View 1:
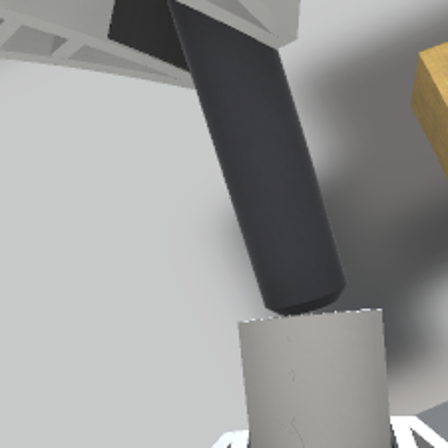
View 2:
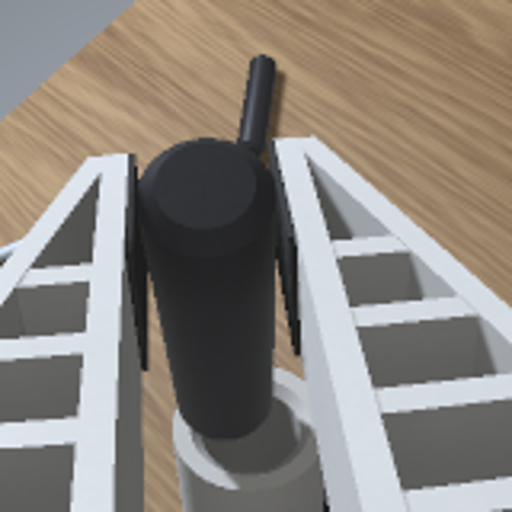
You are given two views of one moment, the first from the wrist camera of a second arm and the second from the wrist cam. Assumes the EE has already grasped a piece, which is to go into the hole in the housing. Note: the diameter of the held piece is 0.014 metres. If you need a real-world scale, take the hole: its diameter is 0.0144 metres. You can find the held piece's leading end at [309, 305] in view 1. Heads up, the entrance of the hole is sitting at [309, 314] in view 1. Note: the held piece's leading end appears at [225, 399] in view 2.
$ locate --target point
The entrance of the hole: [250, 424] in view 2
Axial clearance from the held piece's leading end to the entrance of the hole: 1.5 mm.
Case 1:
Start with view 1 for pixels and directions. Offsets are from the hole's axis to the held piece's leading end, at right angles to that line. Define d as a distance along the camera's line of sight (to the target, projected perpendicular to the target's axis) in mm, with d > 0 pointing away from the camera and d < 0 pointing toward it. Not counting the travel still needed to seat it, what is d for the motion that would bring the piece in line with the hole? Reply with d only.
-5
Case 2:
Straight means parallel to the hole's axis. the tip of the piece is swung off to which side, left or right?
right
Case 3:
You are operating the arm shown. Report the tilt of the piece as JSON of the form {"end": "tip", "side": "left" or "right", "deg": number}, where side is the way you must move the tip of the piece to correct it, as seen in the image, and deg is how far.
{"end": "tip", "side": "left", "deg": 11}
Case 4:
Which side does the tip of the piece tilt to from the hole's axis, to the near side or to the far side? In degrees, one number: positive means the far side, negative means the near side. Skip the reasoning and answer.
11
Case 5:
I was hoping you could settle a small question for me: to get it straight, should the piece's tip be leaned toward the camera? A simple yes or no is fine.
Yes
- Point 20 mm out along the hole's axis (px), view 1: [298, 189]
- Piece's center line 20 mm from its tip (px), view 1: [274, 189]
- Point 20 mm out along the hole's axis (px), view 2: [246, 335]
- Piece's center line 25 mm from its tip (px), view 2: [218, 326]
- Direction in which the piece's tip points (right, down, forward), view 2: [0.02, 0.48, 0.87]
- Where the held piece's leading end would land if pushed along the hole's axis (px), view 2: [225, 405]
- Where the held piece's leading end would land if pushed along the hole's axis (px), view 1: [310, 314]
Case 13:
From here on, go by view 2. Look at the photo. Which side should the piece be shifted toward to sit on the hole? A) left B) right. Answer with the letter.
B
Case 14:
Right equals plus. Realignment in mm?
3 mm
